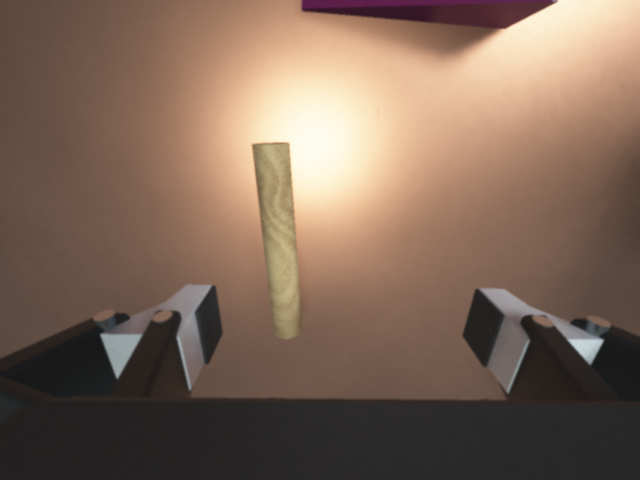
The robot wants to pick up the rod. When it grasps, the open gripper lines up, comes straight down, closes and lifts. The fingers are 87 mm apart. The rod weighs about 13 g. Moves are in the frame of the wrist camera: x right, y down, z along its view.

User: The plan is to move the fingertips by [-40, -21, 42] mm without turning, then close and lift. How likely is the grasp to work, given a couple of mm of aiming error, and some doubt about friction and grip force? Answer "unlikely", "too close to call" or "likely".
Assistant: likely
